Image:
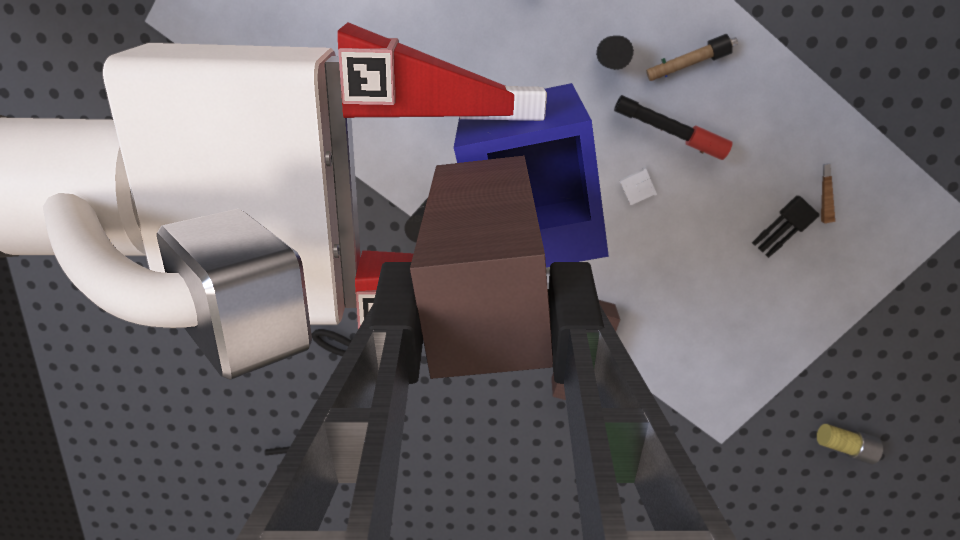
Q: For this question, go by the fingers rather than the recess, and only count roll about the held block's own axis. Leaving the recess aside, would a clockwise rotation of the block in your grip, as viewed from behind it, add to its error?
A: No
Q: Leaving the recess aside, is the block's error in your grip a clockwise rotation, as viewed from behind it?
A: No
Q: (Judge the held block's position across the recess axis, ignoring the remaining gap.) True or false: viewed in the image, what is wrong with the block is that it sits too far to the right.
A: False
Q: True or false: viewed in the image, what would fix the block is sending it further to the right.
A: True
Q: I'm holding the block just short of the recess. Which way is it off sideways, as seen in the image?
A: Left.
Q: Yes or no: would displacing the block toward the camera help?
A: Yes
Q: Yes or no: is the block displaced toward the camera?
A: No
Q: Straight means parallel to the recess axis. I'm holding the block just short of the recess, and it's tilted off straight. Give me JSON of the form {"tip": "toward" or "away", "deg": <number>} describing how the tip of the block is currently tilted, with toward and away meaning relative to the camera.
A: {"tip": "away", "deg": 3}
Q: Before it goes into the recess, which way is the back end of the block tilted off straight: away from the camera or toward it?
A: The back end is tilted 3° toward the camera.
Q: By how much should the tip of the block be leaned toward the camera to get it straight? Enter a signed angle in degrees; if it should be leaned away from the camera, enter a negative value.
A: 3°
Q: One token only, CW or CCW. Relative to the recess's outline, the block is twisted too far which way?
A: CW
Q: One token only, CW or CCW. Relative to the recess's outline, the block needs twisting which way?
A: CCW
